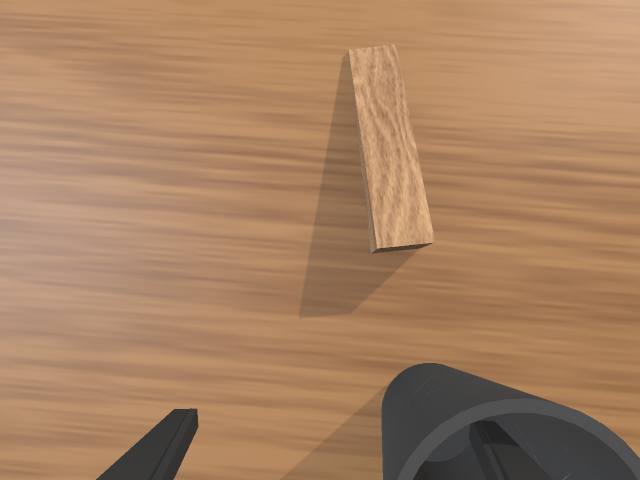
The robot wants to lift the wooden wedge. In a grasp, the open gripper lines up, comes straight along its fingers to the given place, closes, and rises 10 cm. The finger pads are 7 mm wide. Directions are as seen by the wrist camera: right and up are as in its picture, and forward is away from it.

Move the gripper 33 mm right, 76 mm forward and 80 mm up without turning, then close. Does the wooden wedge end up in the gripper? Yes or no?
Yes

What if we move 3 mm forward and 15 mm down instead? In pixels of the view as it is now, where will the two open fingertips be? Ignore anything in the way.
(201, 462) and (465, 473)

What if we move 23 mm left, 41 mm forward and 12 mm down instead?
(168, 406) and (374, 414)

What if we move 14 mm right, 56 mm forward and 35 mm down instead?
(266, 445) and (457, 453)

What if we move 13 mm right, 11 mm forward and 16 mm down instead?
(247, 450) and (497, 461)

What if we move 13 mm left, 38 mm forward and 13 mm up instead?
(193, 346) and (403, 353)

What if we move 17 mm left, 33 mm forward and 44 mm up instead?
(177, 266) and (393, 271)

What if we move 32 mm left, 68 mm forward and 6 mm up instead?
(171, 345) and (348, 351)
